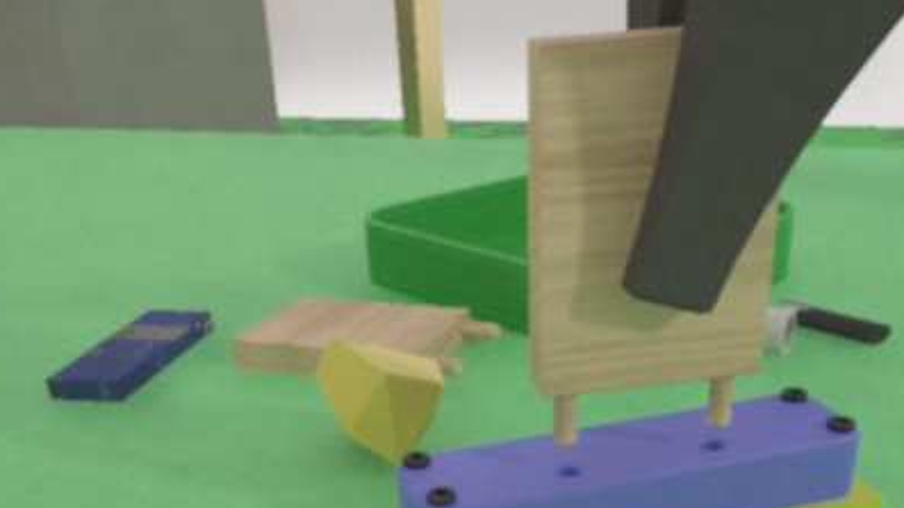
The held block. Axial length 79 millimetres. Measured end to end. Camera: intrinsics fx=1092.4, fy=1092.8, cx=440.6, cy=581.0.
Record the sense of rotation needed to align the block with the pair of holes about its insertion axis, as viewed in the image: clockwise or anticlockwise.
anticlockwise
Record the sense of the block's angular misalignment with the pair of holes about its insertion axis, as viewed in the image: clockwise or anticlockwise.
clockwise
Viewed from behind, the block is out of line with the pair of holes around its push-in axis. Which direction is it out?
Clockwise
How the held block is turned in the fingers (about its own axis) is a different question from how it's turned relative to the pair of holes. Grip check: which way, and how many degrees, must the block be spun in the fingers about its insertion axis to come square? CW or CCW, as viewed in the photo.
CCW 2.8°
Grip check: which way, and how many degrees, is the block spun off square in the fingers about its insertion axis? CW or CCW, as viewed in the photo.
CW 2.8°
